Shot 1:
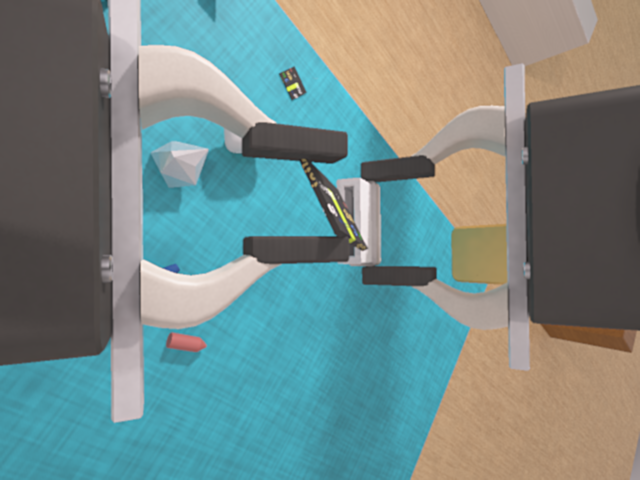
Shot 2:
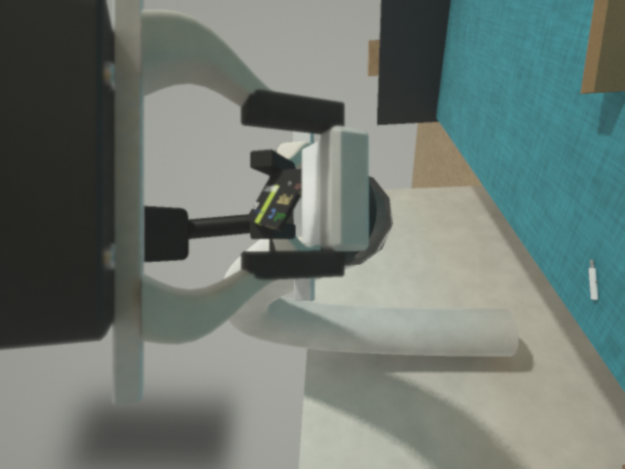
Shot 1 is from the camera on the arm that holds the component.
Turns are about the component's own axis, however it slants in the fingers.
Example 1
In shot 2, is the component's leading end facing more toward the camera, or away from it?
toward

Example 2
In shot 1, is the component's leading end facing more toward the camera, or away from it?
away

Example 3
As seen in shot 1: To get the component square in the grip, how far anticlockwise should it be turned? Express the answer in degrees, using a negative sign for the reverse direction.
-28
